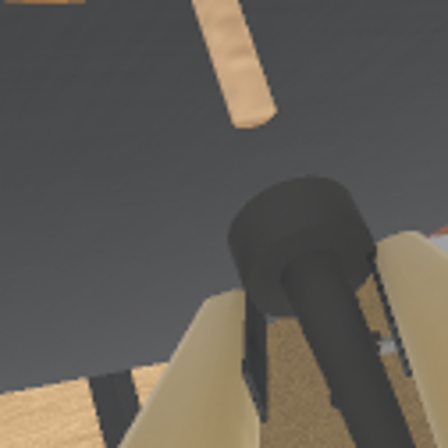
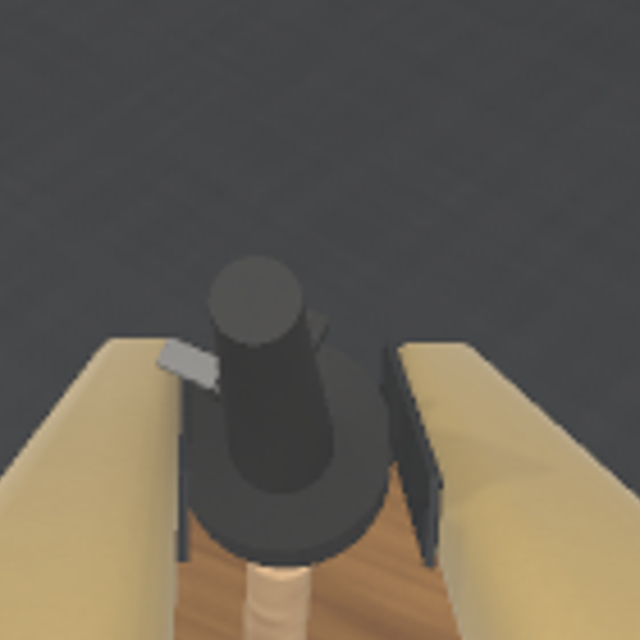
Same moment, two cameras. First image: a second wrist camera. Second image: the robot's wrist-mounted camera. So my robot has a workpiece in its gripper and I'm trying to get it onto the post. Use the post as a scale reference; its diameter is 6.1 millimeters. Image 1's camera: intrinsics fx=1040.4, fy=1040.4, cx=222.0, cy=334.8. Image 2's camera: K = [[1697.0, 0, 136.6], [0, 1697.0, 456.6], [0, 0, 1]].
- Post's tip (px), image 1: (254, 116)
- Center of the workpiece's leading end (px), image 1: (291, 225)
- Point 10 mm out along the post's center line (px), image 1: (277, 182)
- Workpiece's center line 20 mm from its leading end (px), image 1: (342, 344)
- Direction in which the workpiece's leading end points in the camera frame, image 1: [-0.26, -0.77, 0.59]
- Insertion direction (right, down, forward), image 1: [-0.29, -0.93, 0.24]
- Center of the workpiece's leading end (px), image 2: (285, 466)
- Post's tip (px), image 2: (280, 551)
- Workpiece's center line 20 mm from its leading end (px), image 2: (274, 403)
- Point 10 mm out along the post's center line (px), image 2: (283, 490)
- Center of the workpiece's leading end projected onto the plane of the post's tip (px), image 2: (279, 572)
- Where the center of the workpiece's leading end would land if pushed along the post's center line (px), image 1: (251, 110)

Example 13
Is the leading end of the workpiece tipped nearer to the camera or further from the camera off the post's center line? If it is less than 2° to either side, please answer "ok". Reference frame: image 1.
Further

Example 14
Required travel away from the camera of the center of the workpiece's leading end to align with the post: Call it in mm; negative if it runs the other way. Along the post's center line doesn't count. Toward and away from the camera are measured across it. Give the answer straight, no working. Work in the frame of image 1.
2

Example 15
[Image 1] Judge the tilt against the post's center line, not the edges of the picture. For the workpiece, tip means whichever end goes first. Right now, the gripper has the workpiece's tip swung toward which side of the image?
Left

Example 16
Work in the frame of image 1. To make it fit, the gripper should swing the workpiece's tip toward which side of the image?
Right
